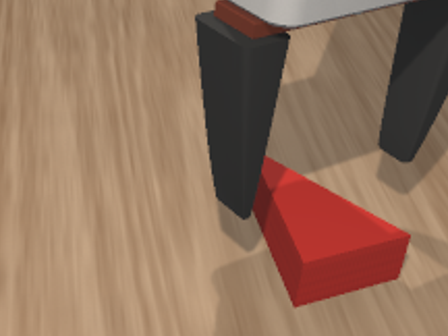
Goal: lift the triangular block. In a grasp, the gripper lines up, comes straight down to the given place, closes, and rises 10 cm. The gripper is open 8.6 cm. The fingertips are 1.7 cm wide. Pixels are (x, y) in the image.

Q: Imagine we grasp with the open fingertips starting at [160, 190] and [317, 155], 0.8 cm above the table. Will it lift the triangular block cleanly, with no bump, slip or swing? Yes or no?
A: Yes
